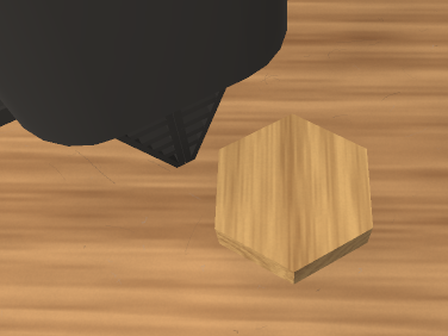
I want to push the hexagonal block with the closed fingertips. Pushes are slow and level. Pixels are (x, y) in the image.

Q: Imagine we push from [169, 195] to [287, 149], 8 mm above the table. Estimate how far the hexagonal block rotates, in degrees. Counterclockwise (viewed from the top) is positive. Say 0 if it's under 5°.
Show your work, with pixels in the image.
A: In the image, it goes mostly right.
The center of mass is at [293, 196].
The push's line passes above the center of mass.
Pushing right, above the center of mass, turns it clockwise.
Answer: -40
